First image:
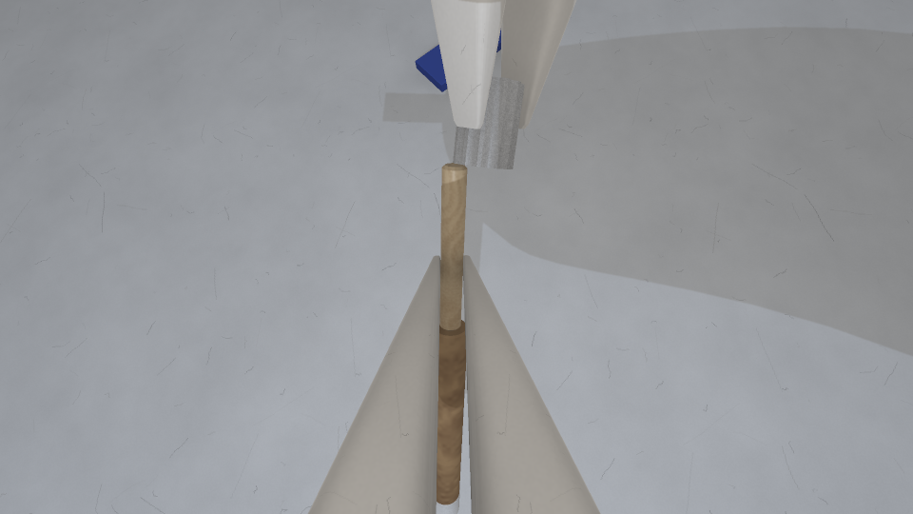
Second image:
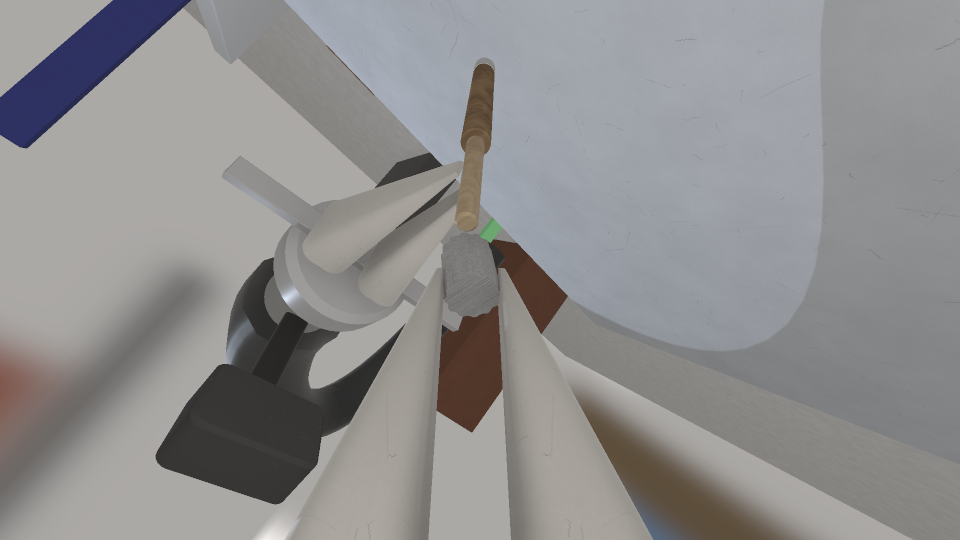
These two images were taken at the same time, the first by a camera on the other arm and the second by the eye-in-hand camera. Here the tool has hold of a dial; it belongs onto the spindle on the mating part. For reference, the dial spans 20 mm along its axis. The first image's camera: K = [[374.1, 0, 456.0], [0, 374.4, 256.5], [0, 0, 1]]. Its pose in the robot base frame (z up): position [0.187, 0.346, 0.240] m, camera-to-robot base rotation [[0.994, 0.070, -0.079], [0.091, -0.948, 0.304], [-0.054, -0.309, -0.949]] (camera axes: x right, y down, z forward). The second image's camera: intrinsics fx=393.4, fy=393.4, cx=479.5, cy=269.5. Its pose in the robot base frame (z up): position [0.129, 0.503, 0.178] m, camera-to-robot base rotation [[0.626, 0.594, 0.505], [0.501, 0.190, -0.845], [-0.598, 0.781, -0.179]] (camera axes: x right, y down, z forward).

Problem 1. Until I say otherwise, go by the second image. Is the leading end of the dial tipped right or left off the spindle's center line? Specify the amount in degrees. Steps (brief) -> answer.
Leading end at (466, 253)
10 mm back along its center line: (469, 273)
If it were straight, that would be at (463, 275)
The difference has a component of 5.4 px right
At about 3.46 px/mm, that's 5.4 / 3.46 = 1.6 mm
Its rear end leans asin(1.6 / 10) = 9° that way, so its leading end points left
So: left, 9°

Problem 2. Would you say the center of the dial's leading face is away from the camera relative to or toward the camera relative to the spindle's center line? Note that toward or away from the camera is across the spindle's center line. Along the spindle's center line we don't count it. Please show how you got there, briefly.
The second image: leading end at (466, 253), spindle at (466, 223)
The first image: leading end at (482, 166), spindle at (454, 164)
Let g be the gap along the axis, d the offset away from the second image's camera, and s the offset to the right in the second image
s ≈ 1.0 mm
In the second image it looks 9.1 mm out along the axis: 0.59 g + 0.81 d - 0.01 s = 9.1
In the first image it looks -0.1 mm out along the axis: 0.98 g - 0.16 d + 0.13 s = -0.1
Solving: g = 1.4 mm, d = 10.2 mm
So: away

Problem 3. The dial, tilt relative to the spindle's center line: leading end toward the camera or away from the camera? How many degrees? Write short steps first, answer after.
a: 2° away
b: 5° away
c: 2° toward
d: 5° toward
Leading end at (466, 253)
10 mm back along its center line: (469, 273)
If it were straight, that would be at (463, 275)
The difference has a component of 1.9 px toward the camera
At about 2.52 px/mm, that's 1.9 / 2.52 = 0.8 mm
Its rear end leans asin(0.8 / 10) = 5° that way, so its leading end points away from the camera
So: b
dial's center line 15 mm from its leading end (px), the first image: (490, 103)
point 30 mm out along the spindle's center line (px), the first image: (458, 39)
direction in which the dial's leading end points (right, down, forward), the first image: [-0.10, 0.95, 0.28]
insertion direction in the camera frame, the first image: [-0.03, 0.90, 0.43]
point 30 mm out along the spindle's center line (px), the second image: (457, 297)
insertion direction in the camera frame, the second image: [0.04, -0.67, 0.74]
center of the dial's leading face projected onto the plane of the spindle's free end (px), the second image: (466, 250)
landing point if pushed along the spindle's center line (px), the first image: (482, 171)
